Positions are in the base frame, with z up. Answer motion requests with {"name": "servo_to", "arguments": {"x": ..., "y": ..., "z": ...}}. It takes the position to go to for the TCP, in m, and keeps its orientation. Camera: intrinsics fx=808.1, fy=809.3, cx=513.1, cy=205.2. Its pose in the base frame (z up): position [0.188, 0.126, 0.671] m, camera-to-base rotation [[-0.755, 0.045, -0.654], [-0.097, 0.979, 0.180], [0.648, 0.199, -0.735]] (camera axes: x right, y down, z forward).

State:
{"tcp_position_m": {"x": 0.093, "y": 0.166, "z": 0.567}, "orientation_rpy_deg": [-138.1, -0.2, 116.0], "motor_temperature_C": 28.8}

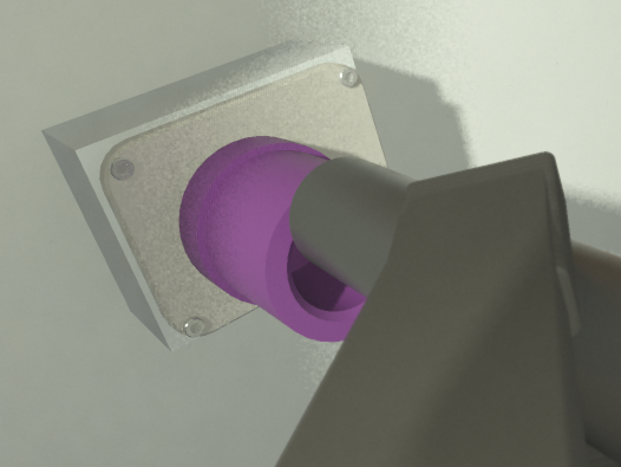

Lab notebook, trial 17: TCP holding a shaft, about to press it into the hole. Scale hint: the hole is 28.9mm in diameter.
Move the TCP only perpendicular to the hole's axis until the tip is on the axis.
{"name": "servo_to", "arguments": {"x": 0.088, "y": 0.179, "z": 0.567}}
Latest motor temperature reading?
28.8 C
